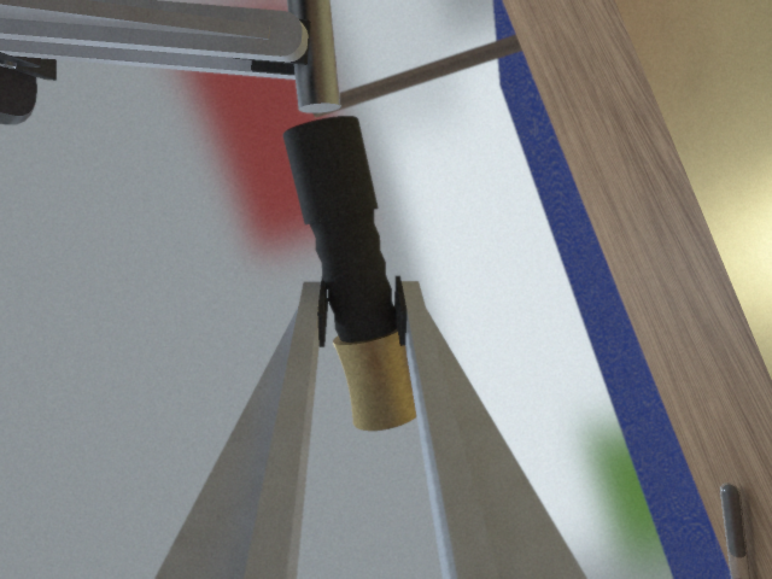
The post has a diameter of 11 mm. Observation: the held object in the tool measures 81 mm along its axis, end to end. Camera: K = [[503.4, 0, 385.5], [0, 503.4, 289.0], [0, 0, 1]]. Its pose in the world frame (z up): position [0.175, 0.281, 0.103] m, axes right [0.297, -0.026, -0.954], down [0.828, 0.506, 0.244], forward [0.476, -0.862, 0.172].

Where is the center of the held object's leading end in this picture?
[320, 126]
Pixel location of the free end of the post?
[319, 108]
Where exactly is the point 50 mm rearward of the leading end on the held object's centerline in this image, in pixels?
[363, 310]
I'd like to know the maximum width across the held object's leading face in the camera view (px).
77 px
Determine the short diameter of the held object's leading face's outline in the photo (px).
14 px
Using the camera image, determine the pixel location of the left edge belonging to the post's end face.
[298, 109]
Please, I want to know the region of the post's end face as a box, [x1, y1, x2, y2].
[298, 103, 340, 112]
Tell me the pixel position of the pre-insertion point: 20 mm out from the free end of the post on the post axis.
[327, 185]
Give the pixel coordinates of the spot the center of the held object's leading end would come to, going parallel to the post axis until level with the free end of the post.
[318, 105]
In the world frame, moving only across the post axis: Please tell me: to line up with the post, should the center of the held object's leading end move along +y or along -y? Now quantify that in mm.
-y, 2.7 mm
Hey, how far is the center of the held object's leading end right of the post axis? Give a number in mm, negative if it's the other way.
-0.3
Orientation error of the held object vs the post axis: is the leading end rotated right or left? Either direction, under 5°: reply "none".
left
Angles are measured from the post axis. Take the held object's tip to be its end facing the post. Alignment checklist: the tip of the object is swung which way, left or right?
left
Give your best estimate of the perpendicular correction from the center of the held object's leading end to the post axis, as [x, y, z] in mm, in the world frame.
[1.0, -2.7, 0.4]
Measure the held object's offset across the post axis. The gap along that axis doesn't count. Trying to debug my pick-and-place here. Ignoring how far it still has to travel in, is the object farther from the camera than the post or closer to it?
Closer
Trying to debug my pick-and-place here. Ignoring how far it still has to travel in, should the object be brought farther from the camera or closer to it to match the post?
Farther
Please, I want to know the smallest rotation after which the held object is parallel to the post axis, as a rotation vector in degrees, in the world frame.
[2, -7, 2]
